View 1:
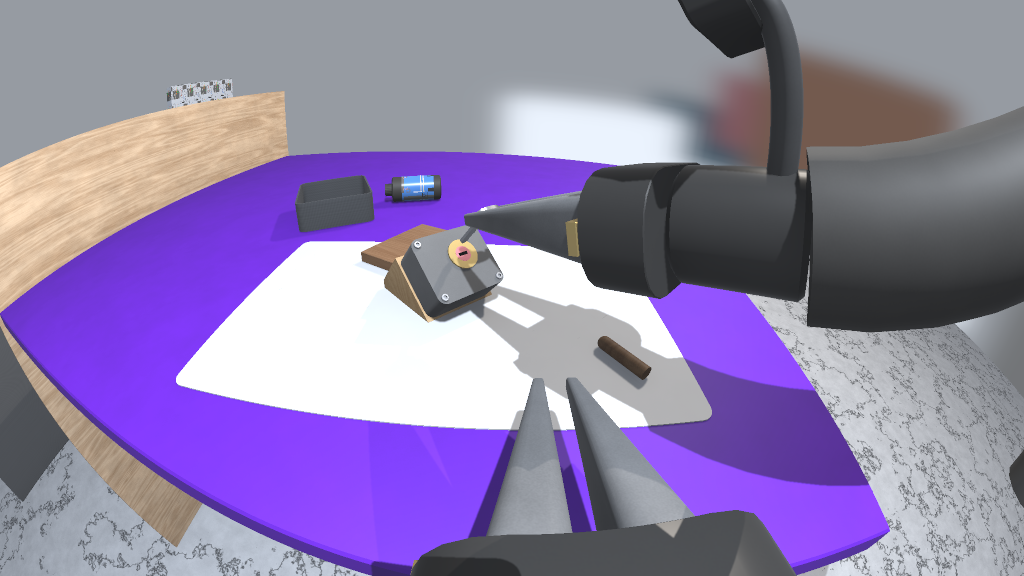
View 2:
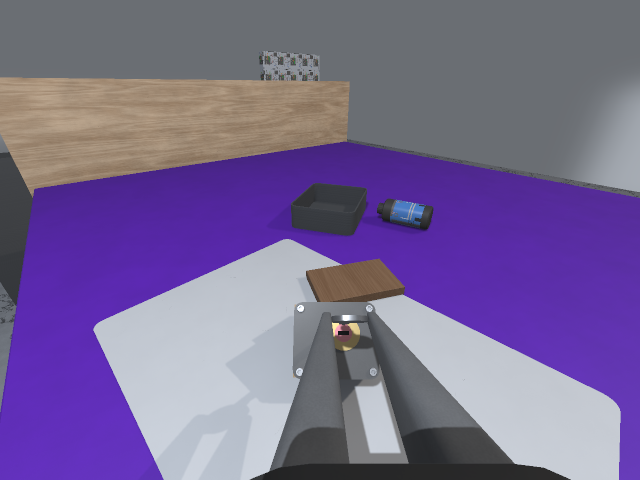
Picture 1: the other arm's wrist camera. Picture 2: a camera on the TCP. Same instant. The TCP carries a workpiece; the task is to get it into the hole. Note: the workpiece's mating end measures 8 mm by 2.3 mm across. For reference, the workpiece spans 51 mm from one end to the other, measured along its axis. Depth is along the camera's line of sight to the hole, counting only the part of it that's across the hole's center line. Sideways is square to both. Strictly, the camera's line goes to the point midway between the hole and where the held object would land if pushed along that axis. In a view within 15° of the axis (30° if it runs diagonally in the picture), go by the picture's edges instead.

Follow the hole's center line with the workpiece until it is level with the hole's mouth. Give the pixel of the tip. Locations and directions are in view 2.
[342, 323]

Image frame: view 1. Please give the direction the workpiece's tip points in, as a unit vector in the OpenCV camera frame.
[-0.51, 0.40, 0.76]

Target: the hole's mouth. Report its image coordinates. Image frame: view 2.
[343, 332]

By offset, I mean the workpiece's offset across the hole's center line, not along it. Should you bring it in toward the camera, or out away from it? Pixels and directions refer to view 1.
In toward the camera

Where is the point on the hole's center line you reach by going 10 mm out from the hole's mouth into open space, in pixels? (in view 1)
[468, 247]

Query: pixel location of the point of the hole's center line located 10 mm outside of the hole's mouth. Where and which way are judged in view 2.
[344, 332]

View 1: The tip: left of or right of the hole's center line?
left

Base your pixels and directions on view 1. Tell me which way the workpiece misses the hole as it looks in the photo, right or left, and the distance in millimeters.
Left, 7 millimeters

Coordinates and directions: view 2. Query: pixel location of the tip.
[343, 323]

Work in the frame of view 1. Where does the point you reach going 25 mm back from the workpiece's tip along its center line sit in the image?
[476, 225]

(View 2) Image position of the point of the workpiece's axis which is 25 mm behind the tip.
[346, 320]

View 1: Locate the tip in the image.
[462, 241]

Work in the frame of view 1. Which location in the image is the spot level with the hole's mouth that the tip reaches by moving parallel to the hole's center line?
[458, 246]

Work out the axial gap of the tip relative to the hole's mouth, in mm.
8

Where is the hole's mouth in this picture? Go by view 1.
[463, 253]

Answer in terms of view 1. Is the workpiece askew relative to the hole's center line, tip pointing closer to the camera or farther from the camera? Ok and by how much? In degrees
0°

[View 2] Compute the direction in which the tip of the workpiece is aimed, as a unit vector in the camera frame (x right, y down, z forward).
[0.00, 0.33, 0.94]

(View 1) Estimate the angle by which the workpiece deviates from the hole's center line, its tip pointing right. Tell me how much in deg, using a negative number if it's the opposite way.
0
